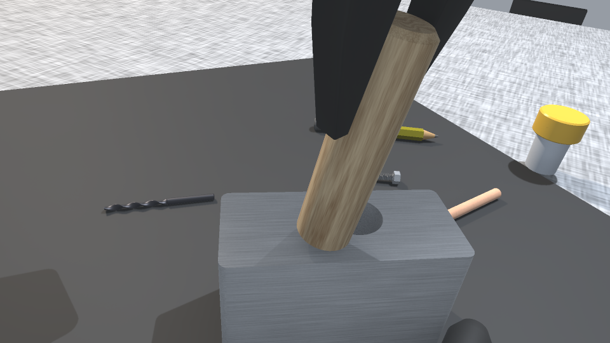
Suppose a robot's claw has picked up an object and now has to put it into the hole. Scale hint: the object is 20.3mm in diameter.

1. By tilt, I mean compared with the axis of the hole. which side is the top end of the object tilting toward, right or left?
right
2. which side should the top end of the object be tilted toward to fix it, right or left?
left
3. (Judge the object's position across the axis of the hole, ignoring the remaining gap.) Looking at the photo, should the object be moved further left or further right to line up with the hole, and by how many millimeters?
Further right, 11 mm
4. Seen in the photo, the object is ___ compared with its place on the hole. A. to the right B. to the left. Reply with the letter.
B
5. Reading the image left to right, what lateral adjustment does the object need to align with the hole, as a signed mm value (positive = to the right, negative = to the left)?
+11 mm
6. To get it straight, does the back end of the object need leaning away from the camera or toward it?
Away from the camera
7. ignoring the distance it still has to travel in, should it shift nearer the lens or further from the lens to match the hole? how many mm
further from the lens, 17 mm
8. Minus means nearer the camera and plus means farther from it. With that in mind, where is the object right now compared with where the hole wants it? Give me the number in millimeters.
-17 mm
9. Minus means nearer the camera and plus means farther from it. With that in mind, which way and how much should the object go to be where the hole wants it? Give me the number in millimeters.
+17 mm
